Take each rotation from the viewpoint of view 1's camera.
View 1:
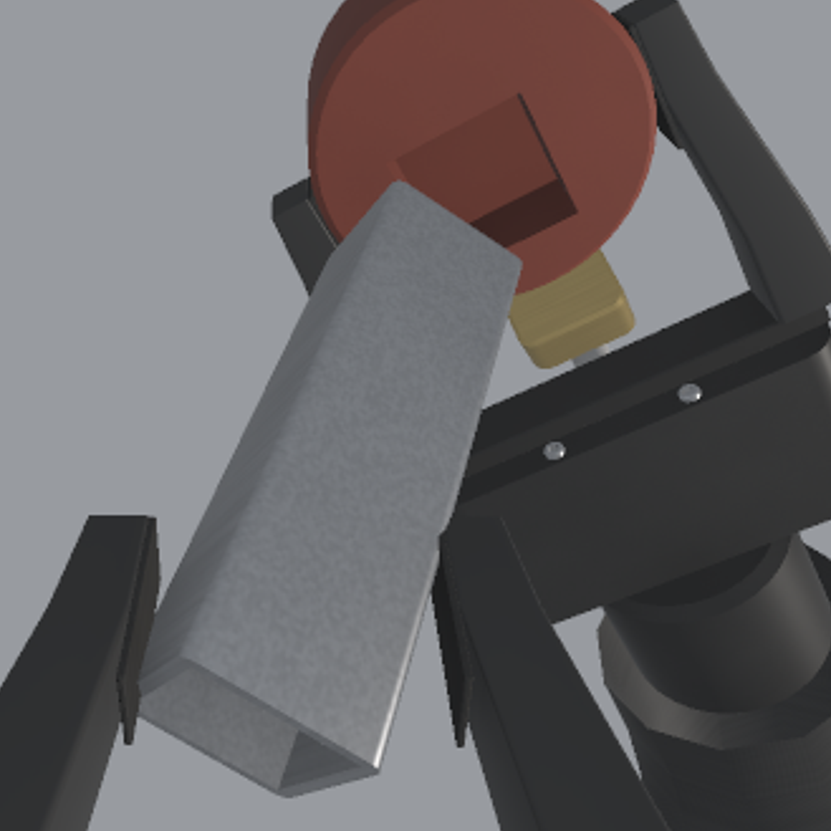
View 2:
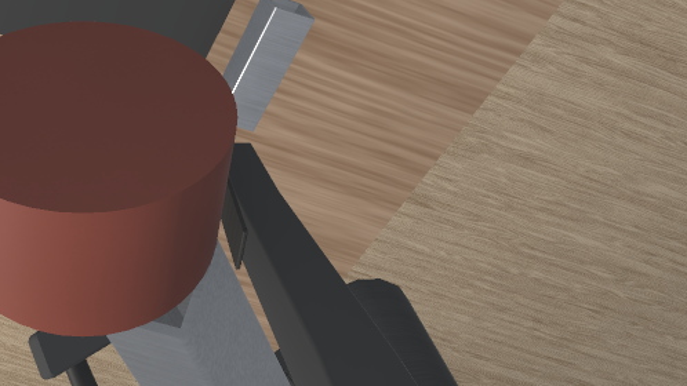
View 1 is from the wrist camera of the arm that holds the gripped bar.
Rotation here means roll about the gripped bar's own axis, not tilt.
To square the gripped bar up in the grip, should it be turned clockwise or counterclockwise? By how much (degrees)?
counterclockwise, 27°
